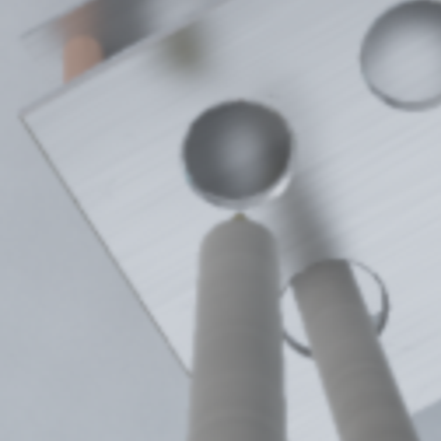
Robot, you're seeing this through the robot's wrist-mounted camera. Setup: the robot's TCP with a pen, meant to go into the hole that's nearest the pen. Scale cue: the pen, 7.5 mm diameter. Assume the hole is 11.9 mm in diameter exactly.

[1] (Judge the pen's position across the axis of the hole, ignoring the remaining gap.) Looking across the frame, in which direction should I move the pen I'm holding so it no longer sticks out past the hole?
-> To the right.
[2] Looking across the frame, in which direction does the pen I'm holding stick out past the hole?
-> To the left.
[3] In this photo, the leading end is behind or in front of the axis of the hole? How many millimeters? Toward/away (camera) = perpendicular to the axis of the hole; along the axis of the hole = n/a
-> In front, 2.0 mm
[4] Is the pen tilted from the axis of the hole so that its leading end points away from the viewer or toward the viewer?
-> Away
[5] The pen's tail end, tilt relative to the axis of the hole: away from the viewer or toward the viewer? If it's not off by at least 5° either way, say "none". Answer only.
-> none
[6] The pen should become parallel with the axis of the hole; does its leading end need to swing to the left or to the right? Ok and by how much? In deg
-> Left, 6°
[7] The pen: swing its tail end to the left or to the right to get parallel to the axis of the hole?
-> Right
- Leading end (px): [239, 214]
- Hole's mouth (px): [239, 155]
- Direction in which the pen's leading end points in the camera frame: [0.00, -0.35, 0.94]
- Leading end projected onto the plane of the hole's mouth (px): [219, 142]
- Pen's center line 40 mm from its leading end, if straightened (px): [297, 423]
